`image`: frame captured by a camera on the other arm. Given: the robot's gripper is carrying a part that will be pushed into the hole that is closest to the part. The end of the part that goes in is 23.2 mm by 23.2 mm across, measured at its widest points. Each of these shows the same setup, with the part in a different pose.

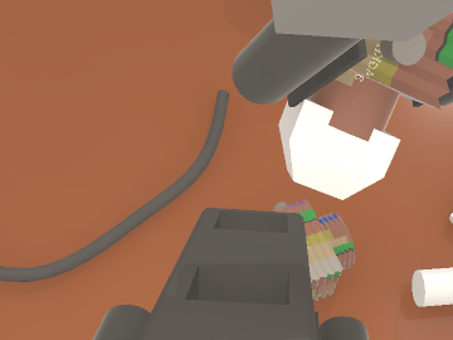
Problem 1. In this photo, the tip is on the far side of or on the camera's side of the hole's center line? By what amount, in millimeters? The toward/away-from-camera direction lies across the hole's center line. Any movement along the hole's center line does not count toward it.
far side, 8.4 mm
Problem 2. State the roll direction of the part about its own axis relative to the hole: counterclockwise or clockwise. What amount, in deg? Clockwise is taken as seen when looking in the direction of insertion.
counterclockwise, 7°
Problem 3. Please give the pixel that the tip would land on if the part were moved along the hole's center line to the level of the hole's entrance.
[307, 276]
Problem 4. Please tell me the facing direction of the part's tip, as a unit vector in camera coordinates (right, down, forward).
[-0.38, 0.87, 0.32]

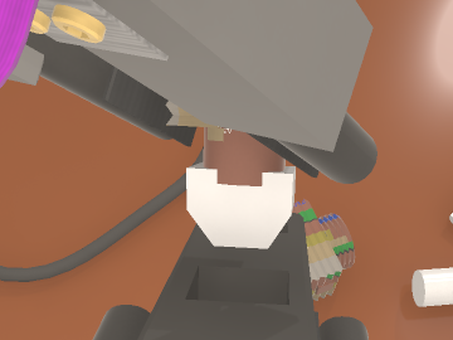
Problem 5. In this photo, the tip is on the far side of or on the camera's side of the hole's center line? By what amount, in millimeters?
far side, 4.0 mm
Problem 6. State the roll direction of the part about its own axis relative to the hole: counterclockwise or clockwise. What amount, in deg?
clockwise, 3°
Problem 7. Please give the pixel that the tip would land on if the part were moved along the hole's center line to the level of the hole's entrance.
[242, 278]
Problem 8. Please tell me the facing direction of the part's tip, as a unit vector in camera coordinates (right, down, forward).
[-0.06, 0.96, 0.28]
